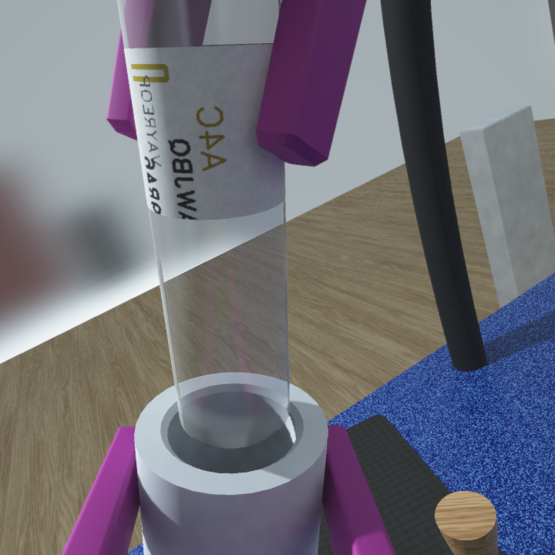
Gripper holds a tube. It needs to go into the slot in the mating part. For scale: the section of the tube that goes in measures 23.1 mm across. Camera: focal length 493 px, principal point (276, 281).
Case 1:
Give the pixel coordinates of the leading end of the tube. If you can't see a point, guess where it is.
(235, 411)
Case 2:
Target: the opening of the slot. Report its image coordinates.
(232, 422)
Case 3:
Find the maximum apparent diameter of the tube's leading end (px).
99 px
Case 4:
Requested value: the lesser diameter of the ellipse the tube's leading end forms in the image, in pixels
66 px
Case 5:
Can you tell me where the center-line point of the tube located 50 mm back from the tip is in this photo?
(215, 176)
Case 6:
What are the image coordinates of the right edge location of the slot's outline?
(296, 421)
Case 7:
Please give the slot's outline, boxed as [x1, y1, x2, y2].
[167, 386, 297, 468]
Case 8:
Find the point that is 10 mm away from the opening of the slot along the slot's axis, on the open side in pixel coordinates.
(233, 381)
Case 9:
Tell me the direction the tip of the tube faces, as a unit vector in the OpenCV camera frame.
[0.03, 0.90, 0.44]
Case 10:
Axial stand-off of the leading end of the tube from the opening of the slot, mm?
1.7 mm
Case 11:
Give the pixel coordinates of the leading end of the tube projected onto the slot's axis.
(232, 415)
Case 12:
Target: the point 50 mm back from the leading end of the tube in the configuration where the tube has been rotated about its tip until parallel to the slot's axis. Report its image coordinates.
(237, 171)
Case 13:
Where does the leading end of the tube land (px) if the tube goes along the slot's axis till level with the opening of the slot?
(235, 418)
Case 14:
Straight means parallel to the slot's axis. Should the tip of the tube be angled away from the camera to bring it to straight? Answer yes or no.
no
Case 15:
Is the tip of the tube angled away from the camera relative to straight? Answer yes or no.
yes
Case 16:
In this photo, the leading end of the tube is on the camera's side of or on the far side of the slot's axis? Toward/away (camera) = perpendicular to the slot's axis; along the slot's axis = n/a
far side
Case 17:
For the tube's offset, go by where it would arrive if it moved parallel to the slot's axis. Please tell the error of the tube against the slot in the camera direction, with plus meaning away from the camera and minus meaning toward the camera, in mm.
+1.4 mm
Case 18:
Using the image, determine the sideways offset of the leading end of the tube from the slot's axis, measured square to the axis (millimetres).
1.5 mm
